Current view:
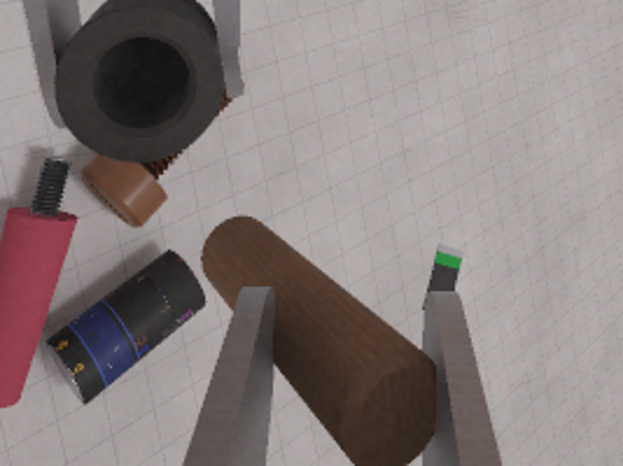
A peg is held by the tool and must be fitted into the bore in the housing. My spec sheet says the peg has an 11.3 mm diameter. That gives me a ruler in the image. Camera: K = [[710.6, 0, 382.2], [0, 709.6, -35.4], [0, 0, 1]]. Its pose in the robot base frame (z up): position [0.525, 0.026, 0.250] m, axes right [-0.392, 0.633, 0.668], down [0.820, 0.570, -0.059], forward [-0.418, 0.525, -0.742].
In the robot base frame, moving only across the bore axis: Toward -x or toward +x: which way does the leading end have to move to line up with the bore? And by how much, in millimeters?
-x, 14 mm
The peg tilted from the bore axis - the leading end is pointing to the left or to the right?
Left
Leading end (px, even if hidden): [234, 250]
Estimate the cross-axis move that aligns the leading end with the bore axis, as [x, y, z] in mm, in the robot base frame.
[-14.3, -26.4, -2.5]
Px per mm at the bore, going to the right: 7.0
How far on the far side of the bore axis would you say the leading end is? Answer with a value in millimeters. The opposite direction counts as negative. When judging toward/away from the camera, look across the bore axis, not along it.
26
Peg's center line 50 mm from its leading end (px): [391, 408]
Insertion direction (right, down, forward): [-0.25, -0.10, 0.96]
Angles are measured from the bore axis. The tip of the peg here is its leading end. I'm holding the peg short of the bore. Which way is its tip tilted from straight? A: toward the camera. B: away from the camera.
B
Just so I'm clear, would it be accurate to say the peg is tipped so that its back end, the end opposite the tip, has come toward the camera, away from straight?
Yes
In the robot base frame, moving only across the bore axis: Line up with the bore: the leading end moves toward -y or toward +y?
-y
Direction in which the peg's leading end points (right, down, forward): [-0.48, 0.05, 0.88]
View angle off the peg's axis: 25 degrees
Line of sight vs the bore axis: 15 degrees
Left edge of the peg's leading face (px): [207, 254]
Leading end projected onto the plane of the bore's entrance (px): [234, 246]
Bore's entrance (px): [141, 85]
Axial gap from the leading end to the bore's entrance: 1 mm
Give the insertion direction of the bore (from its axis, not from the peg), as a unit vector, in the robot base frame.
[-0.39, 0.29, -0.87]
